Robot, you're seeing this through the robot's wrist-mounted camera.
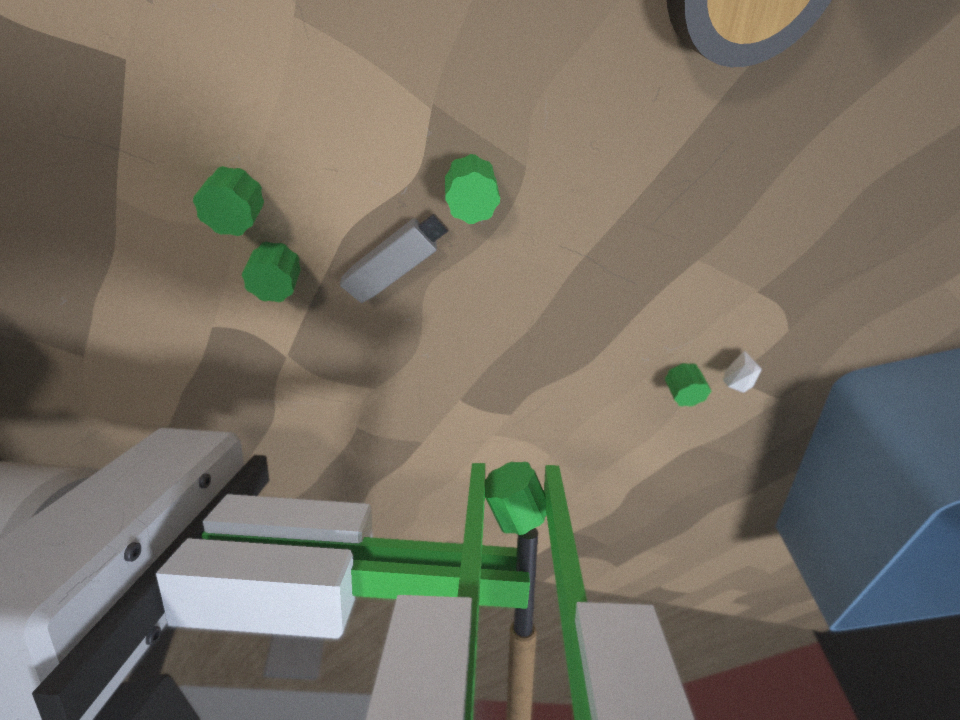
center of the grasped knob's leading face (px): (523, 514)
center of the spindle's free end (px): (527, 532)
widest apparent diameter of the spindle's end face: 21 px
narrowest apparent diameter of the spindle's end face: 14 px
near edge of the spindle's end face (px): (527, 539)
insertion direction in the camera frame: [-0.01, 0.94, 0.34]
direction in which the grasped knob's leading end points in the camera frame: [0.38, 0.87, 0.32]
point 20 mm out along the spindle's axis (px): (530, 475)
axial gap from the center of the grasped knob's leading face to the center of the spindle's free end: 6 mm
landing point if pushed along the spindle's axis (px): (523, 530)
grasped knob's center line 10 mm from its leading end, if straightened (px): (525, 486)

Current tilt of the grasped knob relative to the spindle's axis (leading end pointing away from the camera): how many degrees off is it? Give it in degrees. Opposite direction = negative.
+3

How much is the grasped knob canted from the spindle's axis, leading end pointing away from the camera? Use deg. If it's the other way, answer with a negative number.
+3

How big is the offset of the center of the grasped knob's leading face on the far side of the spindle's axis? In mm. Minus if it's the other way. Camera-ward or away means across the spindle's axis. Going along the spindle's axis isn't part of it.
0

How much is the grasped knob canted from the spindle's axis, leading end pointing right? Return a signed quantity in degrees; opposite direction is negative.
+23
